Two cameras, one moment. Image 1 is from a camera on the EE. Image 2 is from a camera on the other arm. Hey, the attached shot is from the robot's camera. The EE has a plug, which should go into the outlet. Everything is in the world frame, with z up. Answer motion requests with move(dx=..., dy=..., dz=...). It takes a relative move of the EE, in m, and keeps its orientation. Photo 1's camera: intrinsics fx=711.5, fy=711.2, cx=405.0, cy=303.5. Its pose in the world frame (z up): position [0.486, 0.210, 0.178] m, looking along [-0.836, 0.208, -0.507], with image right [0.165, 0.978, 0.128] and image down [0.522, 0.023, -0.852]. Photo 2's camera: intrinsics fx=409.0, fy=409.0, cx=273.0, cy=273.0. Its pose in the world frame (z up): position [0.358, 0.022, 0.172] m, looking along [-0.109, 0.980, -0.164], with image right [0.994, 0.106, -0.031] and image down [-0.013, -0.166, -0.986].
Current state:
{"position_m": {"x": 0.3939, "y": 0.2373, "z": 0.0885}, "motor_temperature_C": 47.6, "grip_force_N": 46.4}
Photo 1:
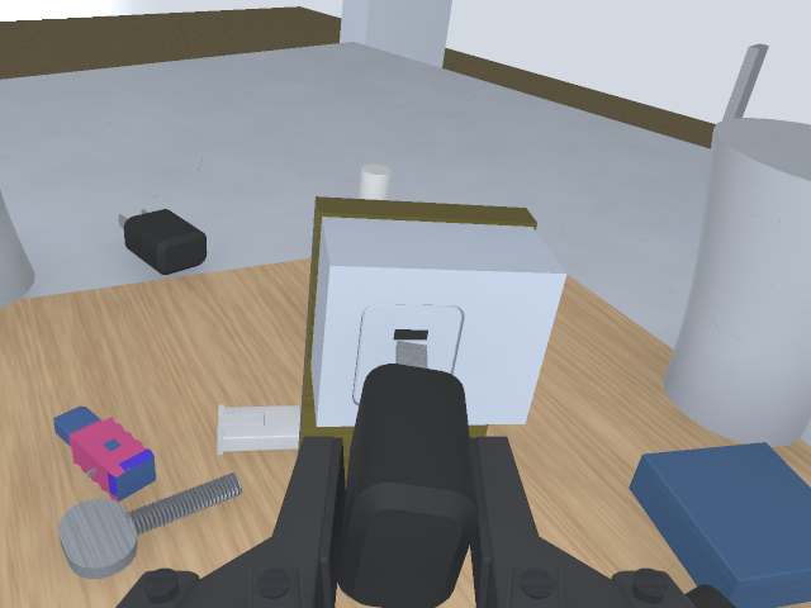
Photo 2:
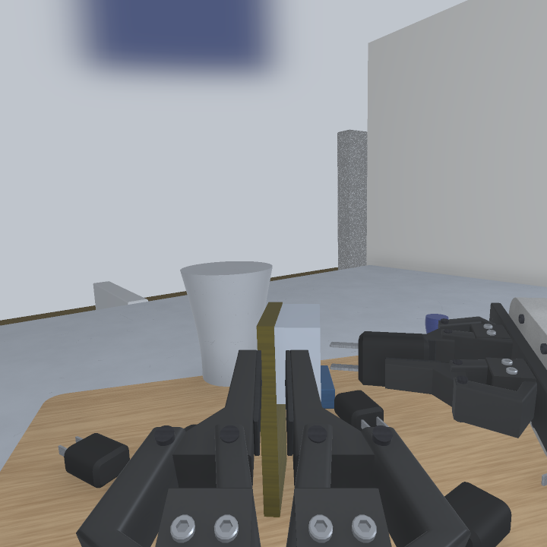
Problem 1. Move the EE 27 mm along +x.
move(dx=0.0270, dy=0.0000, dz=0.0000)
